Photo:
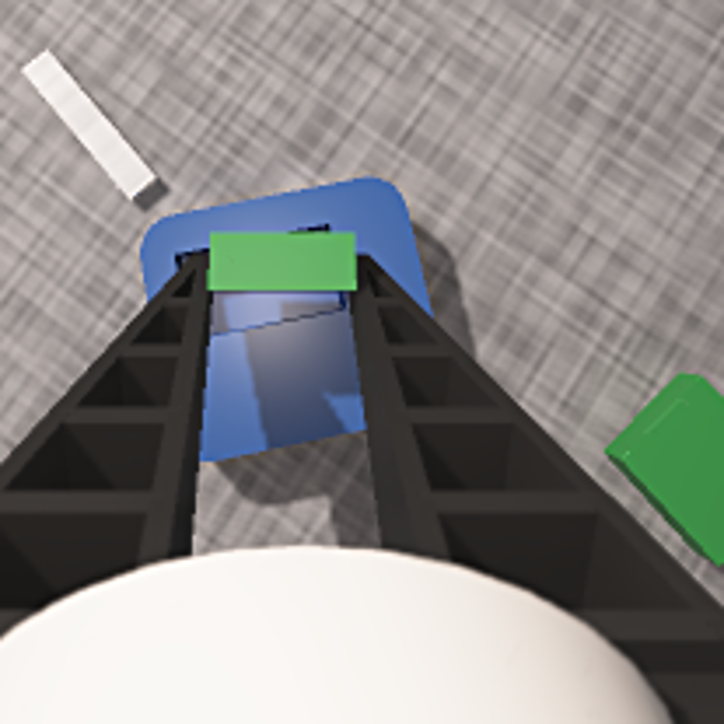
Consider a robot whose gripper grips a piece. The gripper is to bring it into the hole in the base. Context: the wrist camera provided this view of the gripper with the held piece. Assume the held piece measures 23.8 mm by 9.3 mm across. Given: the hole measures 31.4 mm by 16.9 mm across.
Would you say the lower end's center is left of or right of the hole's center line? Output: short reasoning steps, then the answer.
Lower end at (278, 267), hole at (260, 281)
Gap along the axis ≈ 4.3 mm
Pushed straight in, it lands at (278, 268)
Its miss has a component of 18.4 px right
Scale that way ≈ 5.08 px/mm
Offset = 18.4 / 5.08 = 3.6 mm
Answer: right
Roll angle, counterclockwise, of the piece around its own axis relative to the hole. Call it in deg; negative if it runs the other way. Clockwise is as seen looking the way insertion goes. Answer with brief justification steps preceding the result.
Across its lower end, its midline runs from (216, 267) to (340, 267)
Matched to the hole, that would run from (217, 279) to (339, 255)
So it's rolled about 11° clockwise
Answer: -11
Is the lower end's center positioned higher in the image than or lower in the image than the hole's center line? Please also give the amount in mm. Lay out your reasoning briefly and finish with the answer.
Lower end at (278, 267), hole at (260, 281)
Gap along the axis ≈ 4.3 mm
Pushed straight in, it lands at (278, 268)
Its miss has a component of 13.4 px up in the image
Scale that way ≈ 5.18 px/mm
Offset = 13.4 / 5.18 = 2.6 mm
Answer: higher, 2.6 mm
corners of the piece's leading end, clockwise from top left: (217, 242), (340, 242), (341, 292), (216, 292)
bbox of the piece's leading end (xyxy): [216, 242, 341, 292]
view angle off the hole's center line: 1°
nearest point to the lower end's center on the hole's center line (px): (260, 281)
